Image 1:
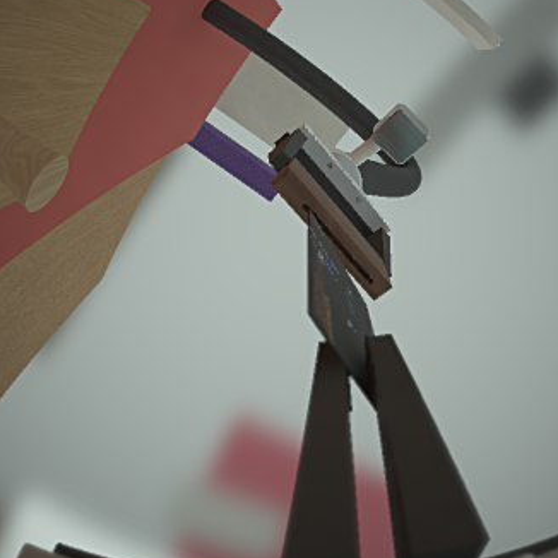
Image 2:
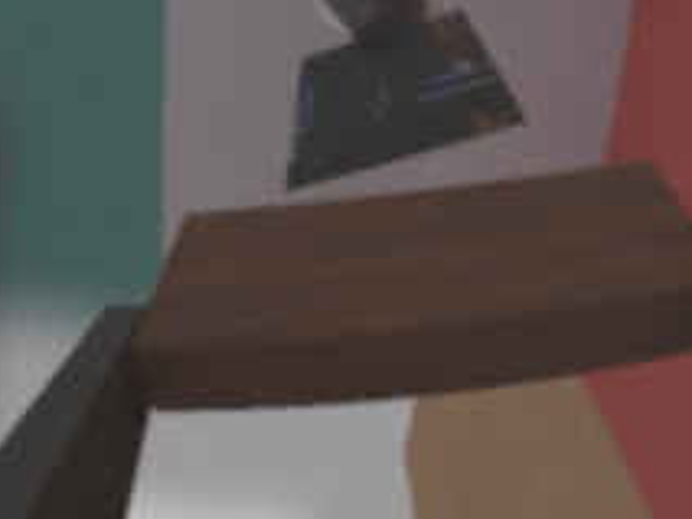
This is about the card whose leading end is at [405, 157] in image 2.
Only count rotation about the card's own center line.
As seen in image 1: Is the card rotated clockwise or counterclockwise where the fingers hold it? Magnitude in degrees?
Counterclockwise, 23°

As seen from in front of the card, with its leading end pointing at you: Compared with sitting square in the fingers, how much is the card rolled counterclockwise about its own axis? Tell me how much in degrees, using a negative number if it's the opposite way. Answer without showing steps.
-23
